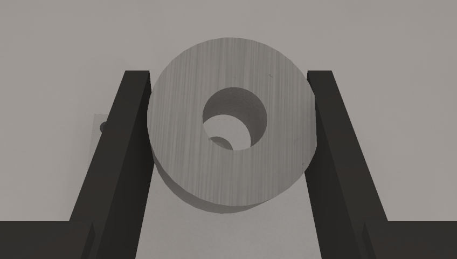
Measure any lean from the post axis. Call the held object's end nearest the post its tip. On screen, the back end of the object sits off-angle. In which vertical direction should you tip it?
Up
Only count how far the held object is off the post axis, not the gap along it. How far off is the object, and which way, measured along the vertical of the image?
1.0 mm toward the top
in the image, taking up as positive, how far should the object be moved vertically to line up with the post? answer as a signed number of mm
-1.0 mm
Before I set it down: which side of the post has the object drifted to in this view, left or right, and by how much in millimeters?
Right, 2.2 millimeters
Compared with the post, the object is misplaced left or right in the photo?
Right
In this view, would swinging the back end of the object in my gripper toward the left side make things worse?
No
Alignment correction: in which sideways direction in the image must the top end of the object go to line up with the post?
Left
